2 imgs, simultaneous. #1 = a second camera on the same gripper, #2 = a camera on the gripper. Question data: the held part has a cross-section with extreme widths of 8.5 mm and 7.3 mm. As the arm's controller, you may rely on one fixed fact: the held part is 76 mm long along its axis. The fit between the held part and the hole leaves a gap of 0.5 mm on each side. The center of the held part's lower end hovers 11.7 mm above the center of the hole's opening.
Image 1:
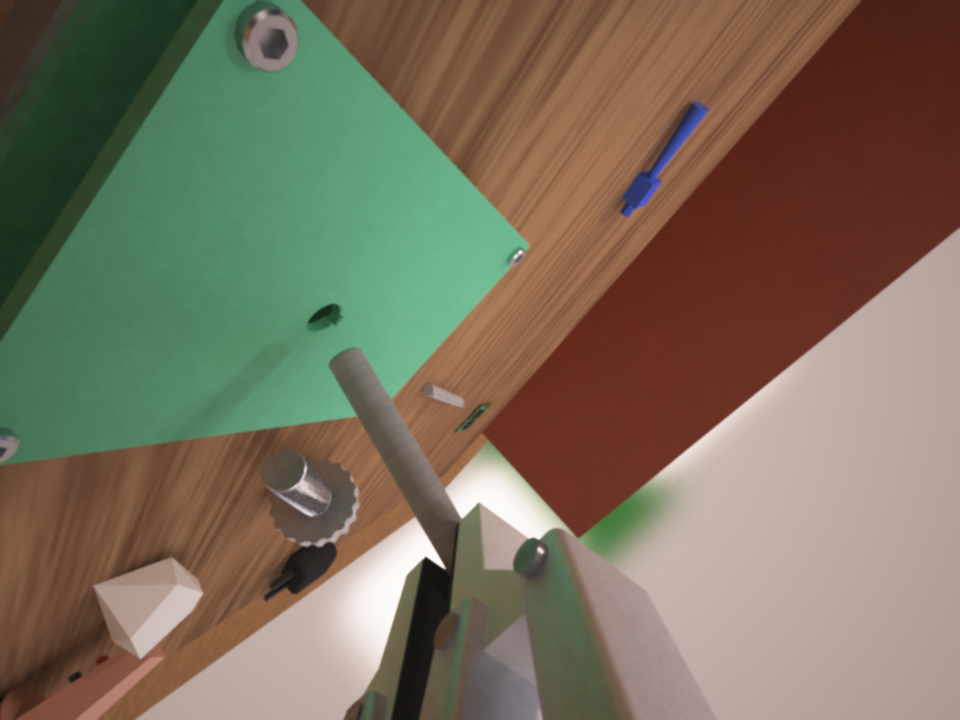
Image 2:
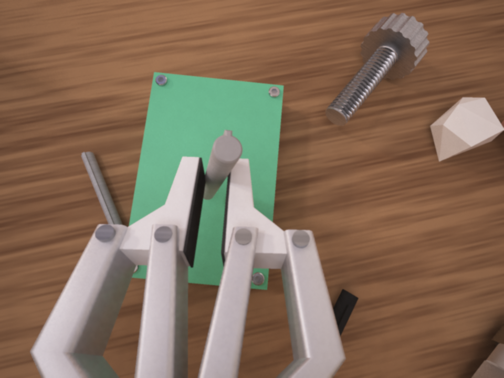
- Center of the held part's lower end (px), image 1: (344, 356)
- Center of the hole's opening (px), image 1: (324, 319)
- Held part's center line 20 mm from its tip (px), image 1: (393, 441)
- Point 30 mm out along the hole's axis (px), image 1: (412, 420)
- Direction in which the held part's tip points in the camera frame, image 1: [-0.53, -0.83, 0.18]
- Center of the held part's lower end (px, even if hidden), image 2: (207, 193)
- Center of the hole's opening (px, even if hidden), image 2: (211, 187)
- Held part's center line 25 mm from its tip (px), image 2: (211, 184)
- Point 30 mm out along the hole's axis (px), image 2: (203, 177)
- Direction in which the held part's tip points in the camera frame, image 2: [-0.23, 0.16, 0.96]
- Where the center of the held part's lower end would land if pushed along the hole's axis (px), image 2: (210, 195)
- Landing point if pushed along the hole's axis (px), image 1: (310, 316)
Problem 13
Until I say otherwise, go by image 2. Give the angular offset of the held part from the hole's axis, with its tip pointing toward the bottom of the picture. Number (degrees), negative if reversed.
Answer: +1
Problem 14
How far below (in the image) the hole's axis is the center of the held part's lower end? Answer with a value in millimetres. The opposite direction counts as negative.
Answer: +4.8
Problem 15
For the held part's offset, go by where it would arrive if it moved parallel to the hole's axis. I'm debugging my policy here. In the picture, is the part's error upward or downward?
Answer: Downward
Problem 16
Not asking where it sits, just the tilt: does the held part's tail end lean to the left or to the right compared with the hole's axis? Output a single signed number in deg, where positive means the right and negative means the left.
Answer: +11
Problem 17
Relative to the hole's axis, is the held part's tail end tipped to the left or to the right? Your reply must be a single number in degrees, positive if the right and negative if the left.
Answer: +11
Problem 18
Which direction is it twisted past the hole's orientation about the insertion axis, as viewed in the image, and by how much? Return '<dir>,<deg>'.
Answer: counterclockwise,4
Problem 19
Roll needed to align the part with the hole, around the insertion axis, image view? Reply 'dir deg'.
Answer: cw 4
